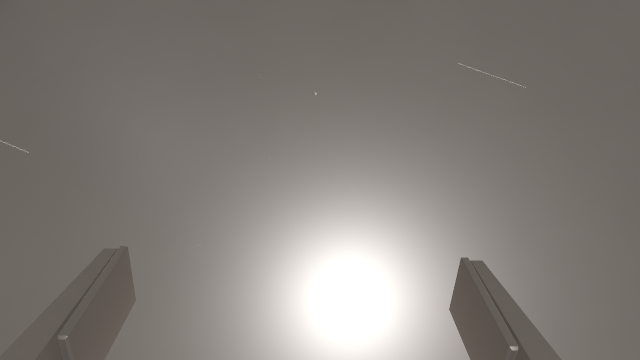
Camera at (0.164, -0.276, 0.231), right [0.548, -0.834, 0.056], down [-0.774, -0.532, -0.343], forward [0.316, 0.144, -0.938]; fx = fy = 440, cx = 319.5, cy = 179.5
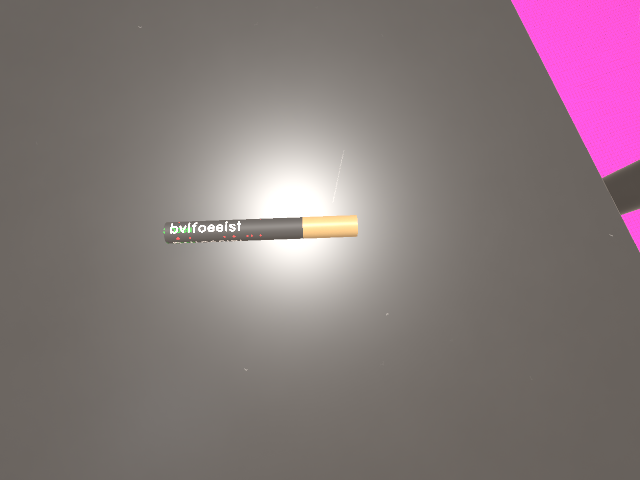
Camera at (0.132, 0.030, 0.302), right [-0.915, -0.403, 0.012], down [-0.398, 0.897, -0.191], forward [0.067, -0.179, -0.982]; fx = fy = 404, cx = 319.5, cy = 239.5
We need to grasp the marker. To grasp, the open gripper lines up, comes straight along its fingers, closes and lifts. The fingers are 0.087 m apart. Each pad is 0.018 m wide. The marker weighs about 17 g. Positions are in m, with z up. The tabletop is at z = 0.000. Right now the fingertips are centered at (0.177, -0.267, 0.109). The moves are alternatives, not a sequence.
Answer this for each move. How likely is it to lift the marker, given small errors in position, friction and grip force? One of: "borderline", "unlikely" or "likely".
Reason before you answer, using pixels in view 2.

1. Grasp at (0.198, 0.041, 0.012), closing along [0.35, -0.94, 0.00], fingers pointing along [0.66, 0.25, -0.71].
Open fingertips: (216, 358) and (229, 234)
Their height above the table: 0.012 m
Way in: a finger hits the marker at (249, 231).
Answer: unlikely

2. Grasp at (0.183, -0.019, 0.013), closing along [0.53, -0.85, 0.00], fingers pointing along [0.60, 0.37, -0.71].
Open fingertips: (270, 171) and (285, 287)
Their height above the table: 0.013 m
Way in: clear.
The fingers overlap it by 0.013 m from their tips.
Width at the pads: 0.015 m
Once gripped, the pads press on it about 5° from head-on.
Weight: about 17 g
Center of mass: (263, 229)
The pads can hold that.
Answer: likely
